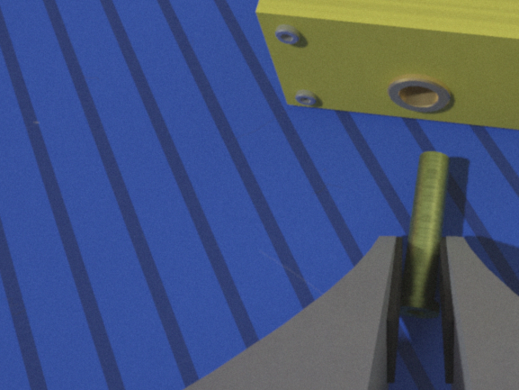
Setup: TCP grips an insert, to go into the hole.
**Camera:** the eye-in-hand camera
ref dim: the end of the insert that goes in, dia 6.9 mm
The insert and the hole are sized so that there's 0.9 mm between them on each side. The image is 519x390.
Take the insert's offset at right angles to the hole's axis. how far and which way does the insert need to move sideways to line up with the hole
5.4 mm left

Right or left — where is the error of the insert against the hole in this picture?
Right

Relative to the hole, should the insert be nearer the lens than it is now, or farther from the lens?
Nearer

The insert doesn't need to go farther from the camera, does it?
No, it doesn't.

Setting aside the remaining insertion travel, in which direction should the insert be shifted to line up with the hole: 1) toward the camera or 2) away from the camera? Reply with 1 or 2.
1
